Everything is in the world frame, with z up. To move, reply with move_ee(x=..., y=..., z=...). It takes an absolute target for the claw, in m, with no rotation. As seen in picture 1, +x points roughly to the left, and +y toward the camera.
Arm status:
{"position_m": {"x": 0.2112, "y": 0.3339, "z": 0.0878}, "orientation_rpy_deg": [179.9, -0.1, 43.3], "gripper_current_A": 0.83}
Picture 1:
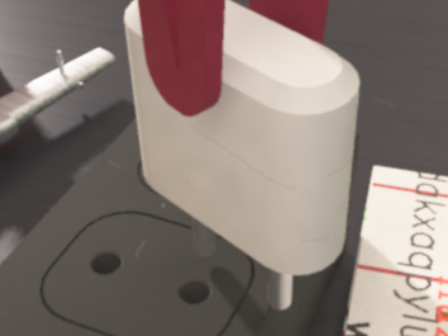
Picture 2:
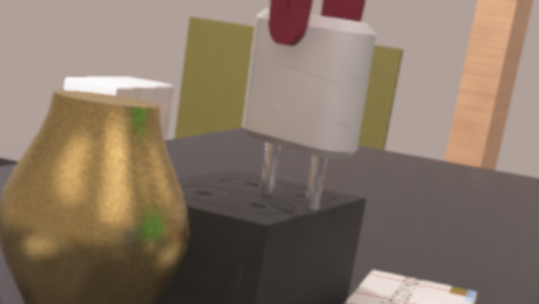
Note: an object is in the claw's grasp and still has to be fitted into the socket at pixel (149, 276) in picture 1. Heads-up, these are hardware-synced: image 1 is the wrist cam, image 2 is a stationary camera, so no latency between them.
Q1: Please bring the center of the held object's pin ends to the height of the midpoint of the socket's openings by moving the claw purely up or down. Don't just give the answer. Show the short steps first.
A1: Now at {"x": 0.2112, "y": 0.3339, "z": 0.0878}
Move by {"x": 0.0000, "y": 0.0000, "z": -0.0020}
x: 0.2112 + 0.0000 = 0.2112
y: 0.3339 + 0.0000 = 0.3339
z: 0.0878 - 0.0020 = 0.0858
Final answer: move_ee(x=0.2112, y=0.3339, z=0.0858)
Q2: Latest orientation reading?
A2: [179.9, -0.1, 43.3]
